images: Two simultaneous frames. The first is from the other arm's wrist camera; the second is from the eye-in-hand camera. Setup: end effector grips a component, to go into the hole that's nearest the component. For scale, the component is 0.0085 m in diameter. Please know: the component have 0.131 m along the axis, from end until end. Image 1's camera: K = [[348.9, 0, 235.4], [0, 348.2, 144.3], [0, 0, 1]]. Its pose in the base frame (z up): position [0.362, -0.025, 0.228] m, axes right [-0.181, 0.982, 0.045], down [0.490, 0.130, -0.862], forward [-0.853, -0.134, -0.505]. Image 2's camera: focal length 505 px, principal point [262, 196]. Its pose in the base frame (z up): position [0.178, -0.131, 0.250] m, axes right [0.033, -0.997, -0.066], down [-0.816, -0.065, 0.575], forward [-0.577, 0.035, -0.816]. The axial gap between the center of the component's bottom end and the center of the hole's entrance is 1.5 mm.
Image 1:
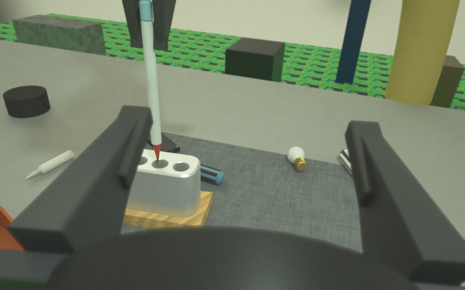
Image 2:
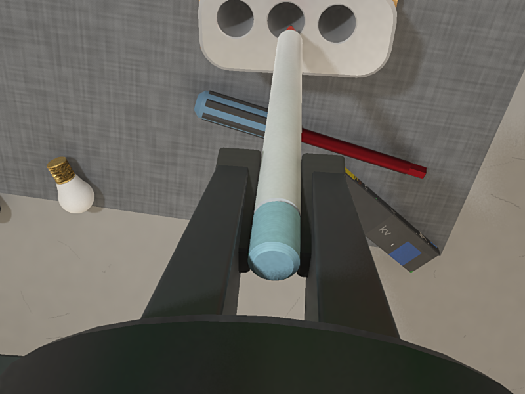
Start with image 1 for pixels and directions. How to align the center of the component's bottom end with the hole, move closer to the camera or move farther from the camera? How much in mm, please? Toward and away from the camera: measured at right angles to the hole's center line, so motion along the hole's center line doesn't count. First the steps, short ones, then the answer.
Image 1: leading end at [158, 161], hole at [160, 163]
Image 2: leading end at [291, 25], hole at [285, 21]
Let g be the gap along the axis, d the offset away from image 1's camera, and s the offset to the right in image 1
s ≈ -1.5 mm
In image 1 it looks 2.2 mm out along the axis: 0.84 g + 0.55 d = 2.2
In image 2 it looks 1.3 mm out along the axis: 0.28 g + 0.87 d + 0.42 s = 1.3
Solving: g = 1.5 mm, d = 1.7 mm
So: 1.7 mm closer

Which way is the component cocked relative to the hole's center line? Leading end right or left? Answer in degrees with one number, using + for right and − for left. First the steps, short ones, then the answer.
Leading end at [158, 161]
50 mm back along its center line: [153, 109]
If it were straight, that would be at [153, 108]
The difference has a component of 0.0 px right
At about 1.28 px/mm, that's 0.0 / 1.28 = 0.0 mm
Its back end leans asin(0.0 / 50) = 0° that way
So: 0

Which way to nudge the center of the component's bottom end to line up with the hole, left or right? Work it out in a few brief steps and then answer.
Leading end at [158, 161], hole at [160, 163]
Gap along the axis ≈ 1.5 mm
Pushed straight in, it lands at [158, 162]
Its miss has a component of 1.7 px left
Scale that way ≈ 1.18 px/mm
Offset = 1.7 / 1.18 = 1.4 mm
So: right
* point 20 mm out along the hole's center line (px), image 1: [158, 143]
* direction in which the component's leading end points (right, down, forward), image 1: [-0.05, 0.86, 0.51]
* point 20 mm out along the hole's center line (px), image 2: [284, 38]
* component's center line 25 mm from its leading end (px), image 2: [289, 48]
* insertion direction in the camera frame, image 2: [0.07, -0.57, 0.82]
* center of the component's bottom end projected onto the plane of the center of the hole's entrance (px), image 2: [291, 24]
